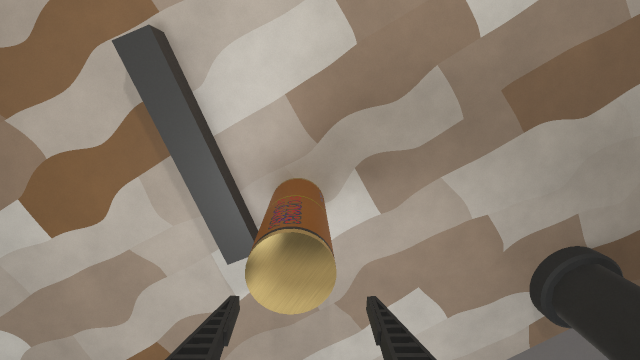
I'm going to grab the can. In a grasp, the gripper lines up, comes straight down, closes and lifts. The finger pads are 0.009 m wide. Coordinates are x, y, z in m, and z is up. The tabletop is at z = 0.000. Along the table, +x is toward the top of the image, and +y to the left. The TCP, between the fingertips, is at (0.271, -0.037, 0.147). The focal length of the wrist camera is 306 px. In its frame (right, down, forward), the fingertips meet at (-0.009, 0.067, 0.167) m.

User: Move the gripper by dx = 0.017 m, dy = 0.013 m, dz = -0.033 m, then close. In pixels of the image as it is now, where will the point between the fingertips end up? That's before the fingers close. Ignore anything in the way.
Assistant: (283, 247)

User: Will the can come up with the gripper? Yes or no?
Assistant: Yes

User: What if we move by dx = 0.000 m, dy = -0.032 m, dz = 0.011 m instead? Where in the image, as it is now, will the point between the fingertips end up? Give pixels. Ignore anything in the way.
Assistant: (365, 314)

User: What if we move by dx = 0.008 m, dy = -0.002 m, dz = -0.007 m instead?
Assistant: (307, 281)

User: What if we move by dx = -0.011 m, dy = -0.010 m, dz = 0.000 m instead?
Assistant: (322, 319)

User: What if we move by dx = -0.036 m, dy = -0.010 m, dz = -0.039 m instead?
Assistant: (319, 313)

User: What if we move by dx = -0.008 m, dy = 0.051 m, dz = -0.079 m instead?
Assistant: (240, 251)

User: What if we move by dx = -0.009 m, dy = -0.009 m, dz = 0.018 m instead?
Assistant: (322, 341)

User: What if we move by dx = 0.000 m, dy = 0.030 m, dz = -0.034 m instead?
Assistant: (258, 271)

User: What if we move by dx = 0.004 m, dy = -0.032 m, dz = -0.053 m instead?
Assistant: (348, 251)
